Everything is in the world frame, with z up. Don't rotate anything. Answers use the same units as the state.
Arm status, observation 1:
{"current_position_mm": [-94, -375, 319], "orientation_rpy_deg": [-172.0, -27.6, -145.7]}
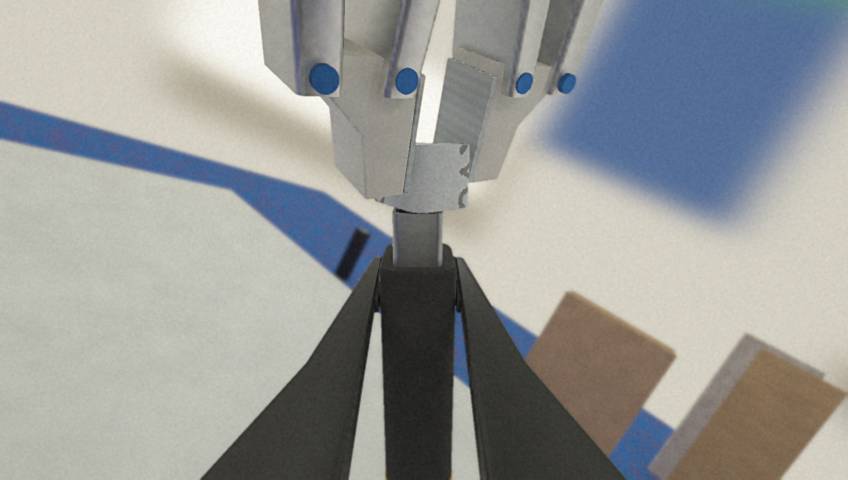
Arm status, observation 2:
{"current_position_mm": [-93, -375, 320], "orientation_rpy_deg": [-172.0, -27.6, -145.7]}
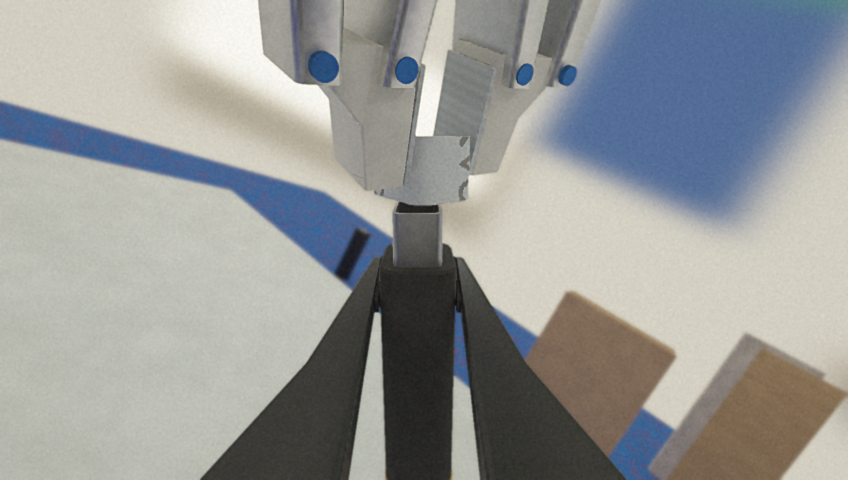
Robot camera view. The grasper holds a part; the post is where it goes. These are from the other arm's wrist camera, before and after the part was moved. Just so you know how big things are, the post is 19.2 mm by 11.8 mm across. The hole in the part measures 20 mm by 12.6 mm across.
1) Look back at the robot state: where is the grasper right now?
[-93, -375, 320]

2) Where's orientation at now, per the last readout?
[-172.0, -27.6, -145.7]

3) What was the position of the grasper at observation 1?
[-94, -375, 319]
